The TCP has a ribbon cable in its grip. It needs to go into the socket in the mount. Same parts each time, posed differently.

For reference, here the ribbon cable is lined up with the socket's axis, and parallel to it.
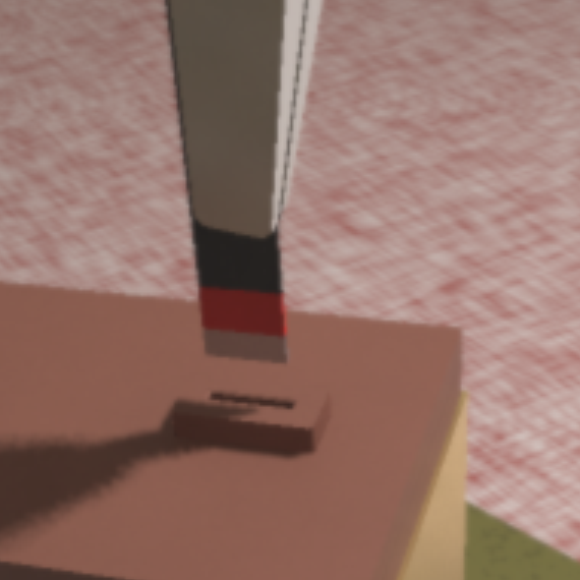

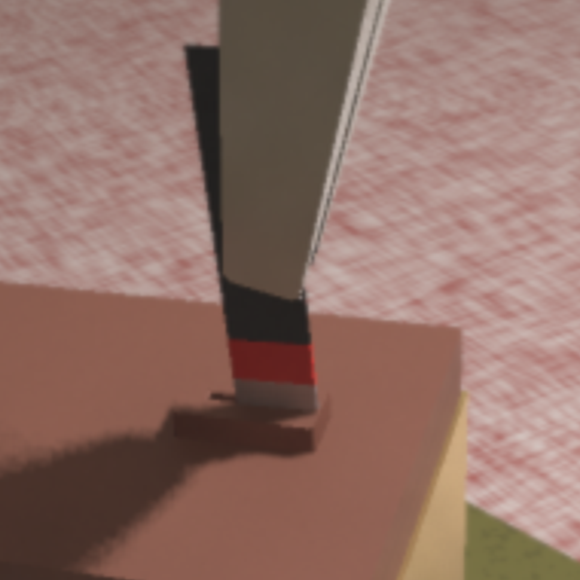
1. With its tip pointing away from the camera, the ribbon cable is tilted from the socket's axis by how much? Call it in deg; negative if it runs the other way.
1

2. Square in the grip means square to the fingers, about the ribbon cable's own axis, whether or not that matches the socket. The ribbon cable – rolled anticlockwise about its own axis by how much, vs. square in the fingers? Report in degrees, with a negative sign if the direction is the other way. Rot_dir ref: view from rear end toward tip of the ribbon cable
1

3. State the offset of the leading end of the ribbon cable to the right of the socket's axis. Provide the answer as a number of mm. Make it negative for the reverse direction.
3.4
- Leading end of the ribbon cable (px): [277, 405]
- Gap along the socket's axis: 0.3 mm

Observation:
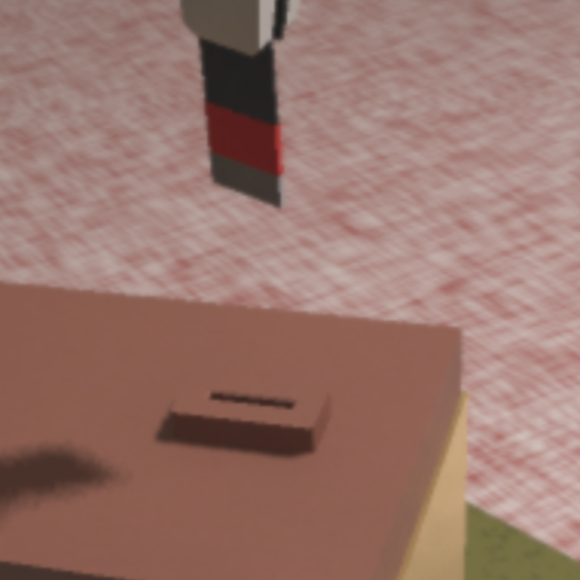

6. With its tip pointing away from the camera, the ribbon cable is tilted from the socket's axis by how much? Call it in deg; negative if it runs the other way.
0

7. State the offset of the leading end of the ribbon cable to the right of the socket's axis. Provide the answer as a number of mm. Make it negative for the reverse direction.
2.0
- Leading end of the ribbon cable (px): [248, 194]
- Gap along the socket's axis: 29.3 mm

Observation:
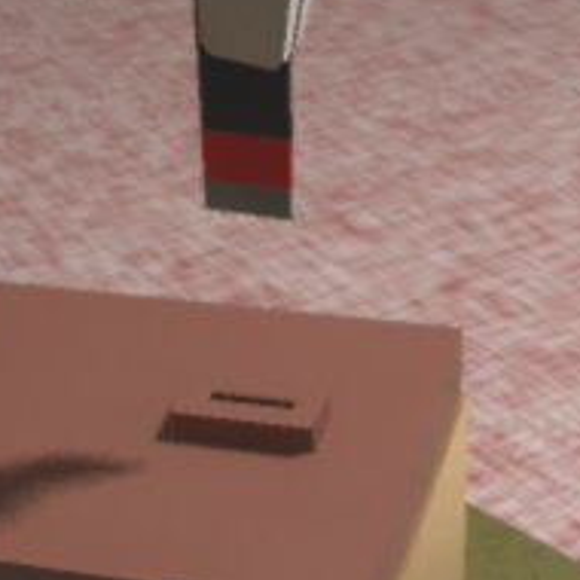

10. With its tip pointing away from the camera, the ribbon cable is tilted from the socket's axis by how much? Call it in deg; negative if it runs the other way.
0

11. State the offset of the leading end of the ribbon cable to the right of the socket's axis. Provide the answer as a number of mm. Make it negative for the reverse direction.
1.9
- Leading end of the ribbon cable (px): [249, 213]
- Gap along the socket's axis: 26.9 mm

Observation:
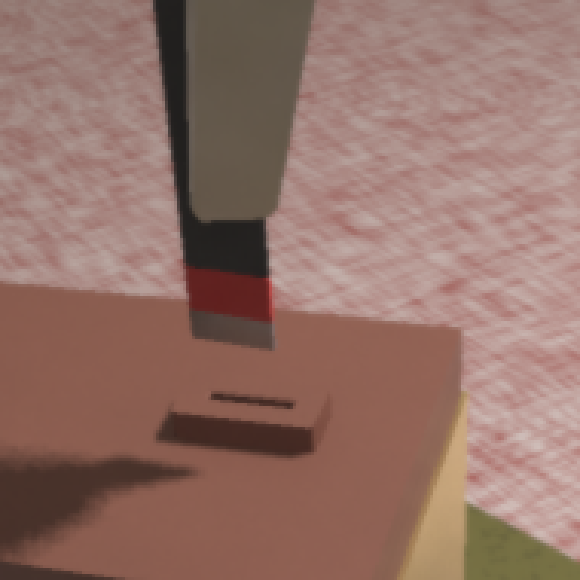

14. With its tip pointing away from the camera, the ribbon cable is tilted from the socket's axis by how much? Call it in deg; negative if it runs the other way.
0

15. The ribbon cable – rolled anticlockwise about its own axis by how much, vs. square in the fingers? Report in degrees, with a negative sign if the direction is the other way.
-32

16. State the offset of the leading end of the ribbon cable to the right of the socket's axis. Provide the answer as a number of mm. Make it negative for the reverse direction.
-1.4
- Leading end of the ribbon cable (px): [233, 342]
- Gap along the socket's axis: 12.0 mm

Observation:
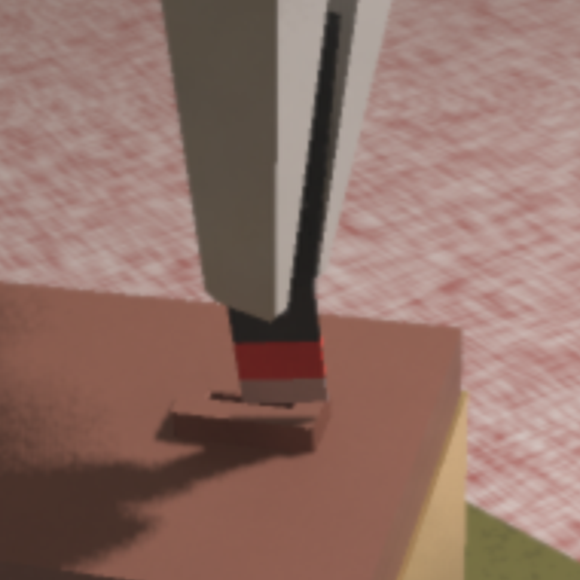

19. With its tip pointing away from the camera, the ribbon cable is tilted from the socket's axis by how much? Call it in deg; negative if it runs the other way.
8

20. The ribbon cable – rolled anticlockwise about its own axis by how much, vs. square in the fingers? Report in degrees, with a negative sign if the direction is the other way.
24

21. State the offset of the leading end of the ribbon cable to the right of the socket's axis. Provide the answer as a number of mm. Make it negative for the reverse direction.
4.4
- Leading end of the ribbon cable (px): [285, 400]
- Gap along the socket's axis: 2.4 mm

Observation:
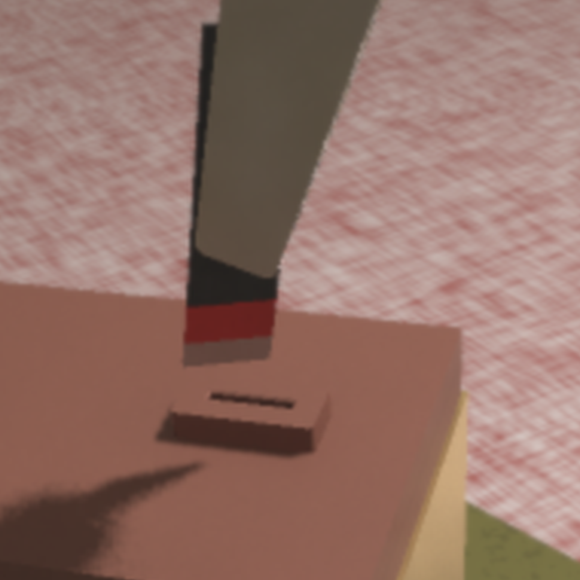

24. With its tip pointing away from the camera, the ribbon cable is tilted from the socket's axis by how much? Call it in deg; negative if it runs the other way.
14

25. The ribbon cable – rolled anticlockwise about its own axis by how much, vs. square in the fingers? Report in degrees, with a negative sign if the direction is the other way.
28

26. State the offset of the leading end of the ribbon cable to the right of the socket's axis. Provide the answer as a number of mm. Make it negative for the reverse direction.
-2.6
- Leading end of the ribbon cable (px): [226, 360]
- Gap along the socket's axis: 10.5 mm

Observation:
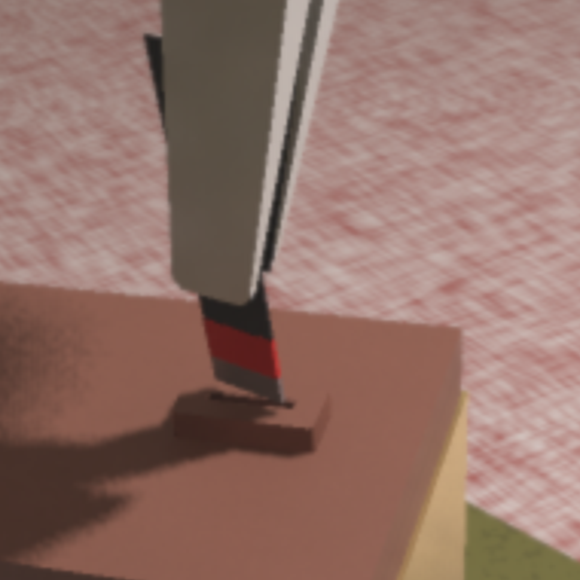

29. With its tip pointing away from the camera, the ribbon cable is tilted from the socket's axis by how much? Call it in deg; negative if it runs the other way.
4

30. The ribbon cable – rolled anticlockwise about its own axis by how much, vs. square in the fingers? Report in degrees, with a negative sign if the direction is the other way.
-20

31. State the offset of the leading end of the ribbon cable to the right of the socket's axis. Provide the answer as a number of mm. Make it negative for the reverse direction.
0.0
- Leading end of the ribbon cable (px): [249, 390]
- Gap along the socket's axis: 1.5 mm
